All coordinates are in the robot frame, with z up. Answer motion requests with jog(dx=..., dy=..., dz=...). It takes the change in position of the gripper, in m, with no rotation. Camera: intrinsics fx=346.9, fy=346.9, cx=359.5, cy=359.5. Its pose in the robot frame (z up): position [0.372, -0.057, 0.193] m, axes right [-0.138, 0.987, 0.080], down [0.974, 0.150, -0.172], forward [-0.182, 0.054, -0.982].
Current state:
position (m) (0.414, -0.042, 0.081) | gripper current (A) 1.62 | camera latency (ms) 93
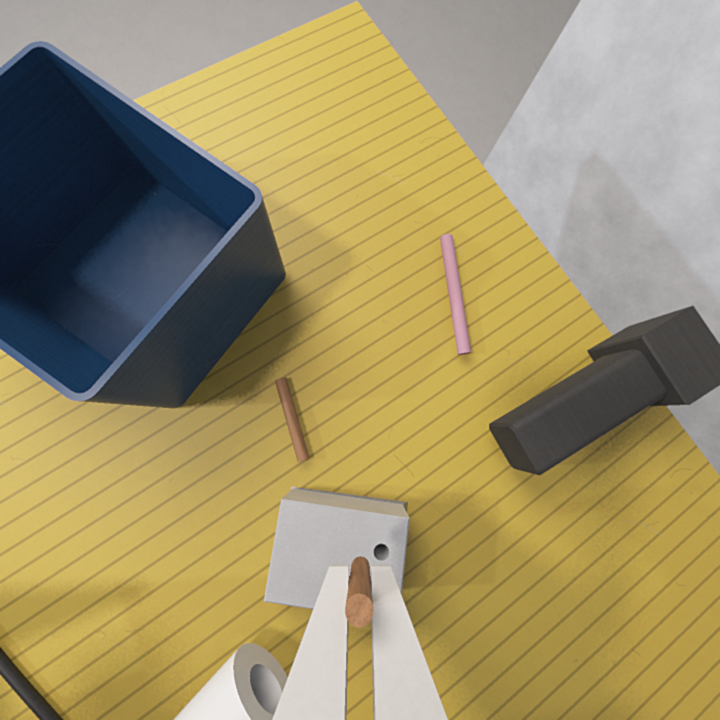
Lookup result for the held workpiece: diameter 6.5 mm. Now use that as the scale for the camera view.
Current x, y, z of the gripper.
(0.414, -0.042, 0.081)

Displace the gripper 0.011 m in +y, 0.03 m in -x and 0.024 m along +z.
jog(dx=-0.030, dy=0.011, dz=0.024)

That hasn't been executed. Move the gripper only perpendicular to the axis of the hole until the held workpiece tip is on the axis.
jog(dx=0.005, dy=0.010, dz=0.001)
